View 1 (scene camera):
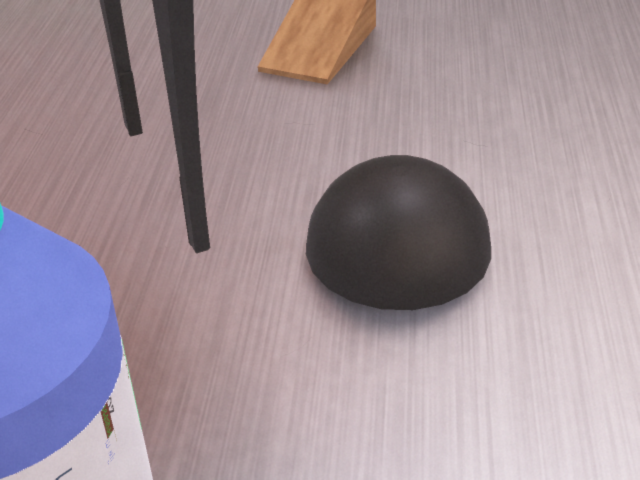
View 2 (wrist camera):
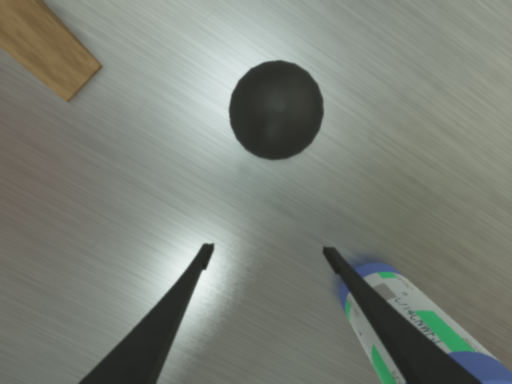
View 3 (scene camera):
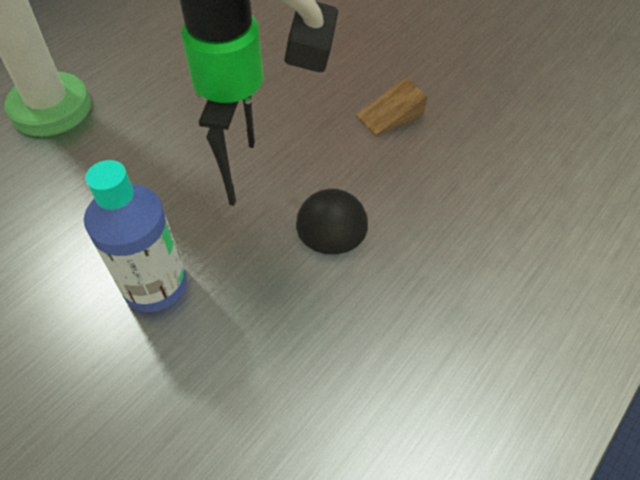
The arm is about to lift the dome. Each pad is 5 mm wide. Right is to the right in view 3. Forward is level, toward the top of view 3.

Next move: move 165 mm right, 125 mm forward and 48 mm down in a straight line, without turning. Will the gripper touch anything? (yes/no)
yes
